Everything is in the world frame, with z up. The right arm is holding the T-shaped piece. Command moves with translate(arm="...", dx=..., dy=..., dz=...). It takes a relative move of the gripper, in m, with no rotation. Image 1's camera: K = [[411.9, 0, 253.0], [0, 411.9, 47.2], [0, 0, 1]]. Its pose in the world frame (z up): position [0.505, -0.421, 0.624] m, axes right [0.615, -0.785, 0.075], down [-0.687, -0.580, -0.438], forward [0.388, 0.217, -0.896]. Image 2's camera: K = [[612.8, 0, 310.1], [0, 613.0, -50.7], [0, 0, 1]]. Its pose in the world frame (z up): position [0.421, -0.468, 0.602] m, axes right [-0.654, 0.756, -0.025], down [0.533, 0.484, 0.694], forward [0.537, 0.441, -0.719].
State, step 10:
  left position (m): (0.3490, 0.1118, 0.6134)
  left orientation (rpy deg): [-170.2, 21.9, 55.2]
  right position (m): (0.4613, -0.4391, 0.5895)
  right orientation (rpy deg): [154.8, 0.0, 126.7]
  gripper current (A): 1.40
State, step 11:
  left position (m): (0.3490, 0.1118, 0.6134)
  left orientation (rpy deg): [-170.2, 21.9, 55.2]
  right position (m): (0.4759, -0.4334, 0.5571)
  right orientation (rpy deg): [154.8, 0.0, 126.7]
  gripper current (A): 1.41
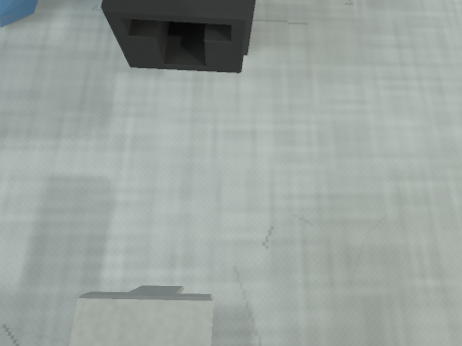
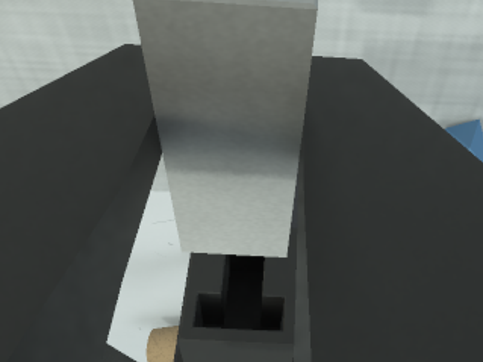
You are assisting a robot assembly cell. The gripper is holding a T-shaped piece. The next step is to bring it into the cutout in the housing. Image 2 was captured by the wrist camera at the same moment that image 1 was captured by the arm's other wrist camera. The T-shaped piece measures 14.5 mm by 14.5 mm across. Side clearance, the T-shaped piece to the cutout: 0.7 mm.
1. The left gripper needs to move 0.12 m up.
translate(arm="left", dx=0.0000, dy=0.0000, dz=0.1200)
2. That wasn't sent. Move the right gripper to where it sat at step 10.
translate(arm="right", dx=-0.0146, dy=-0.0057, dz=0.0324)
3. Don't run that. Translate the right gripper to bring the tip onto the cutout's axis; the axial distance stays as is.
translate(arm="right", dx=-0.0002, dy=0.0002, dz=-0.0003)
